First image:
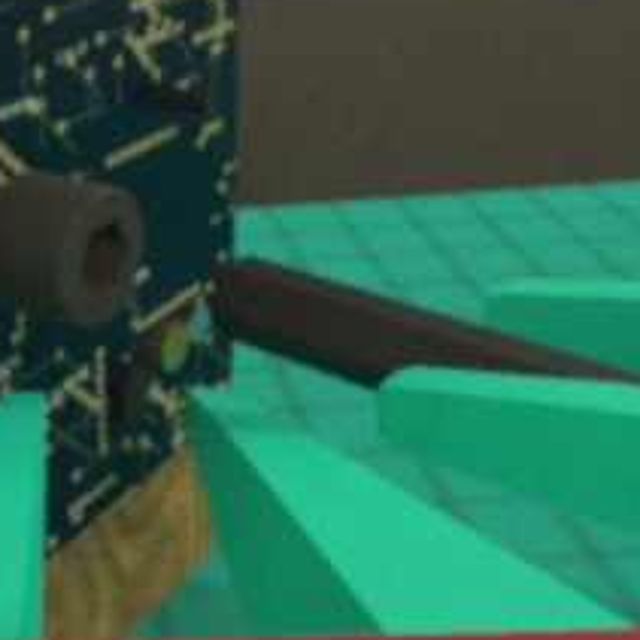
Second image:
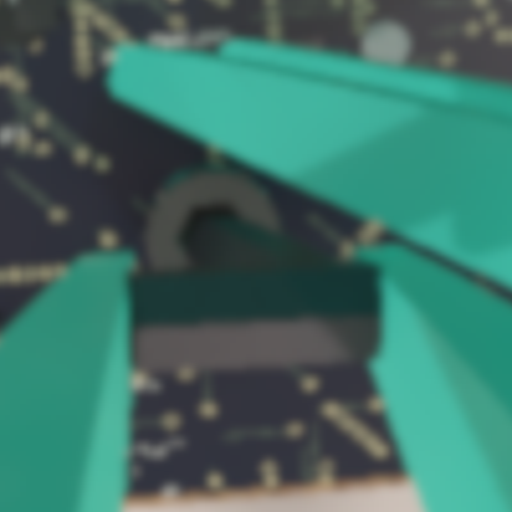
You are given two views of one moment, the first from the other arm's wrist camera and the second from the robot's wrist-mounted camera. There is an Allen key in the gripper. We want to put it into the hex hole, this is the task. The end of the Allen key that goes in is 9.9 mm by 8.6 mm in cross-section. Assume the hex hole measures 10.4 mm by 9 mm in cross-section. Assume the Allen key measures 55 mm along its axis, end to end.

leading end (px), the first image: [230, 293]
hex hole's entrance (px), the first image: [104, 259]
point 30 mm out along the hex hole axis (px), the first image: [327, 315]
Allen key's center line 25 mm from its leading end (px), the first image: [421, 357]
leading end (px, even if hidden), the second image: [222, 252]
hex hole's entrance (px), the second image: [214, 237]
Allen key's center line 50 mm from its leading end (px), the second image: [321, 310]
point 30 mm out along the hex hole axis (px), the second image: [219, 264]
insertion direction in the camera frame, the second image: [0.00, -0.07, 1.00]
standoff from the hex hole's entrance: 18 mm
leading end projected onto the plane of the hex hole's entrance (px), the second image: [219, 237]
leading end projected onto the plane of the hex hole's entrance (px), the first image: [101, 261]
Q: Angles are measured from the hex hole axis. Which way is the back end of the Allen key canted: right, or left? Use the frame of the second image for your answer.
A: It's canted right.
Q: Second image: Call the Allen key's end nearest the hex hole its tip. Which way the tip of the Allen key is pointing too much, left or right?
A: It points too much to the left.
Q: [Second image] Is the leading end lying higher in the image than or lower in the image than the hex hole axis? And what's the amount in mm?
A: 0 mm
